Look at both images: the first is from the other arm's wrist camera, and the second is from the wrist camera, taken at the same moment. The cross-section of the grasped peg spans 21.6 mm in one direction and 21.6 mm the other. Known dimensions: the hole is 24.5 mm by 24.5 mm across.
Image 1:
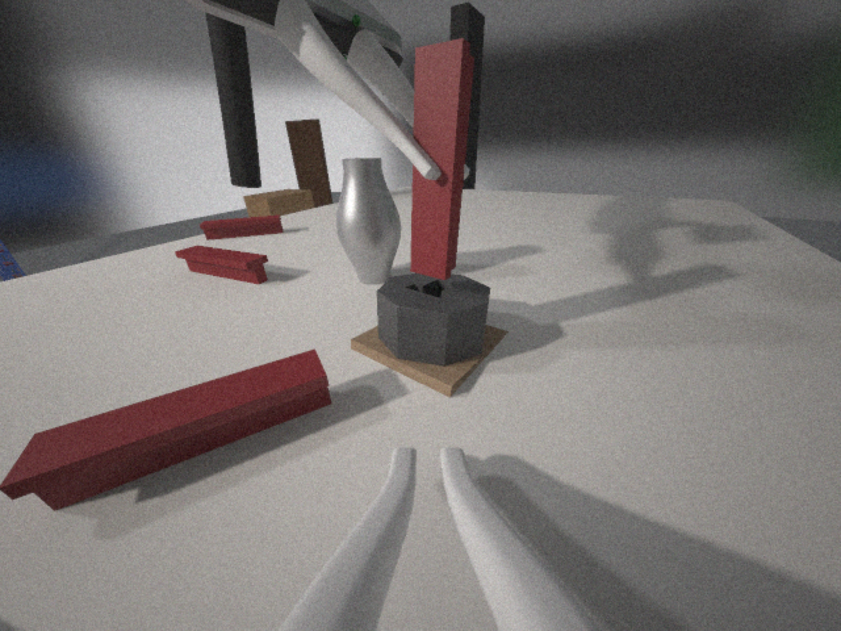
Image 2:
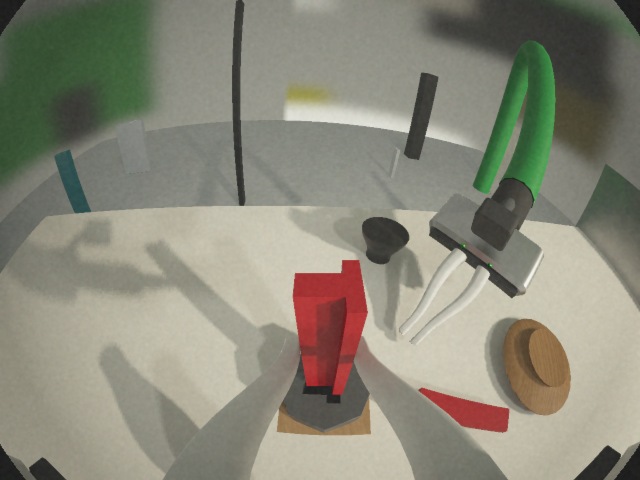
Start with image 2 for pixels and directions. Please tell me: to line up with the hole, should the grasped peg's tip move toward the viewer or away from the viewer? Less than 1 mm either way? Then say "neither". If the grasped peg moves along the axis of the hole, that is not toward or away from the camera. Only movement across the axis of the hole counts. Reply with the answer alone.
toward
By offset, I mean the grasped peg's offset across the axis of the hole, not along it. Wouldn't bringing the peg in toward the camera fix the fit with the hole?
Yes
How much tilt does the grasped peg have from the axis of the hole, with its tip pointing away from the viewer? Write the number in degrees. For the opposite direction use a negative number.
-1
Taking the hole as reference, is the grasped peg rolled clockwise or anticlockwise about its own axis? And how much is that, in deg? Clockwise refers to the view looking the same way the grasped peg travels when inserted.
2° anticlockwise
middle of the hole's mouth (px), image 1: (435, 286)
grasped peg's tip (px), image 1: (438, 270)
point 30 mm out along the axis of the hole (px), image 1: (438, 232)
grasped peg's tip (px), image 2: (324, 378)
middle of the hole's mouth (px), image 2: (321, 385)
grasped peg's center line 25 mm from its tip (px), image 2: (324, 365)
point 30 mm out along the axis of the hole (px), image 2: (322, 372)
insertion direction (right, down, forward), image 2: [0.00, 0.77, 0.63]
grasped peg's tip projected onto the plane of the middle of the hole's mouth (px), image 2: (324, 383)
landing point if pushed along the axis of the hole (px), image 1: (437, 288)
